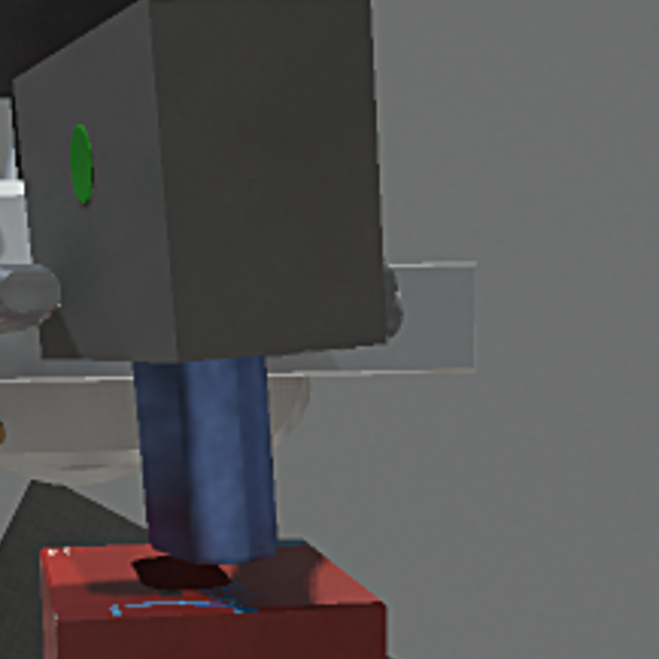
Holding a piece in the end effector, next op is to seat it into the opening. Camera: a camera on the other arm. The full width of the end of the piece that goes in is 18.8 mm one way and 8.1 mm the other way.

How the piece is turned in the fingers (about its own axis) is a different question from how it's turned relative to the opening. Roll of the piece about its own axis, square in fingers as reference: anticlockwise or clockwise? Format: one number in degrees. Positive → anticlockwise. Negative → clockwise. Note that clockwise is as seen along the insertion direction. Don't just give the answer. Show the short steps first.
Across its tip, its midline runs from [172, 556] to [251, 545]
Square in the fingers, that would run from [169, 555] to [253, 547]
So it's rolled about 12° anticlockwise
=> +12
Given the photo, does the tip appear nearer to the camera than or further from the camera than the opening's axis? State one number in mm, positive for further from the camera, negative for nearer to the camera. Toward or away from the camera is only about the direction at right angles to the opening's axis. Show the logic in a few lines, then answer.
Tip at [211, 551], opening at [180, 571]
Gap along the axis ≈ 3.0 mm
Pushed straight in, it lands at [212, 583]
Its miss has a component of 11.9 px nearer to the camera
Scale that way ≈ 1.91 px/mm
Offset = 11.9 / 1.91 = 6.2 mm
=> -6.2
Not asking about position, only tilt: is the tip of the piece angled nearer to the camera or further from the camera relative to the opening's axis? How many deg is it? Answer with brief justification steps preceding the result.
If it were straight, the piece would be seen about 81° from end-on
It's seen about 81° from end-on
Its tail end leans 81 - 81 = 0°
=> 0 degrees
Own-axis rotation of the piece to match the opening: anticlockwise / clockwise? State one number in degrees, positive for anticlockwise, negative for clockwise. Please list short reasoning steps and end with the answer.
Across its tip, its midline runs from [172, 556] to [251, 545]
Matched to the opening, that would run from [169, 555] to [253, 547]
So it's rolled about 13° anticlockwise
=> -13
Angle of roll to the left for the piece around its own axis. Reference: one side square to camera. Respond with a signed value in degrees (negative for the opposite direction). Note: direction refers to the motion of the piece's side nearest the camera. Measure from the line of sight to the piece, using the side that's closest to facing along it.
-20
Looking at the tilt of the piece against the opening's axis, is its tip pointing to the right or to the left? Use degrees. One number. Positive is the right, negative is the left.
+3
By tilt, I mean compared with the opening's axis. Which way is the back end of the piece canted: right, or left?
It's canted left.
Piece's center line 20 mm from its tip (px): [194, 325]
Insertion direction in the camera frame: [0.01, 0.96, 0.28]
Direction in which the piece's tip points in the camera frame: [0.07, 0.96, 0.26]
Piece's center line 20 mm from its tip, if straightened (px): [207, 324]
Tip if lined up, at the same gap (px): [179, 541]
